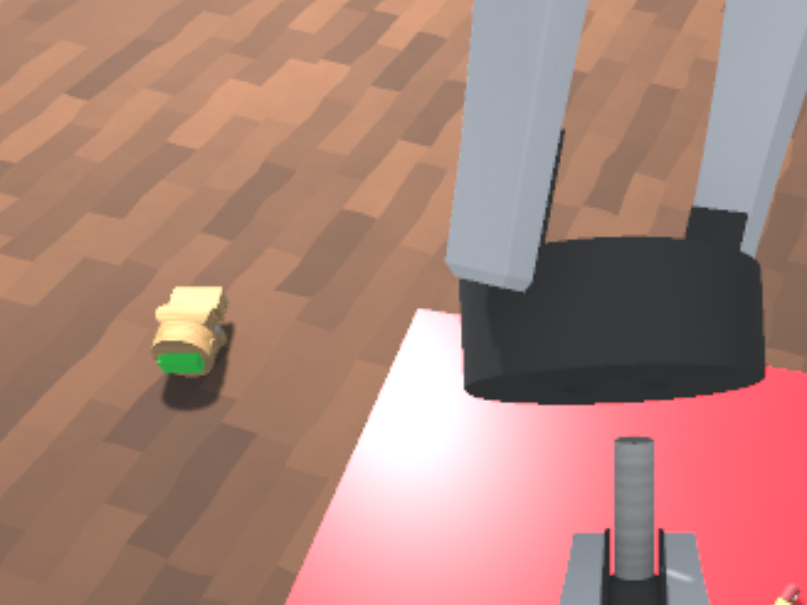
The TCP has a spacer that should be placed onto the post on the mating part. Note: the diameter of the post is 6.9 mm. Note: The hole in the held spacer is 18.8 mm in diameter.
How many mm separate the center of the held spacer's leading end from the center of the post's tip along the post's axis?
8.9 mm
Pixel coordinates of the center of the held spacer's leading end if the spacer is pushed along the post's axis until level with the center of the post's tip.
(616, 439)
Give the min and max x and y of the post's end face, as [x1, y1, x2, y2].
[614, 436, 654, 443]
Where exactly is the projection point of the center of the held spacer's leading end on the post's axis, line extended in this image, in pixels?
(634, 388)
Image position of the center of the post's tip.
(634, 440)
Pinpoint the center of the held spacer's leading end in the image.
(615, 387)
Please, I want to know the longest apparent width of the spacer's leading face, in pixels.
301 px
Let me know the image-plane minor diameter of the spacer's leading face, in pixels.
38 px
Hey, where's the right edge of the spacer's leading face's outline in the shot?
(763, 381)
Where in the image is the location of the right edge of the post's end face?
(654, 439)
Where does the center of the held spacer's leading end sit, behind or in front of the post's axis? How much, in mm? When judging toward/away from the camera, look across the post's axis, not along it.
Unclear from this view: probably between 3.0 mm in front and 6.0 mm behind. I'd look again from closer, or from another side.
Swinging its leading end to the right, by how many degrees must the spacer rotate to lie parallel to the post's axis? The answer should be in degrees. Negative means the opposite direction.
-2.6
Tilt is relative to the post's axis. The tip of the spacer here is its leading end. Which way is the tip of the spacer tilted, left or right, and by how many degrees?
Right, 2.6 degrees
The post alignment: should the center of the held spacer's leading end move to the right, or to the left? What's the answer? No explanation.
right
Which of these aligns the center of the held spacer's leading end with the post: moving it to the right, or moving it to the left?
right
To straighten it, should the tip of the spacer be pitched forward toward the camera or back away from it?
The tip should be pitched back away from the camera.
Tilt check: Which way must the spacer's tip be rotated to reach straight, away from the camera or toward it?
The tip must be rotated 14.4° away from the camera.
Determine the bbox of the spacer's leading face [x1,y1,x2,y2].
[465, 364, 765, 404]
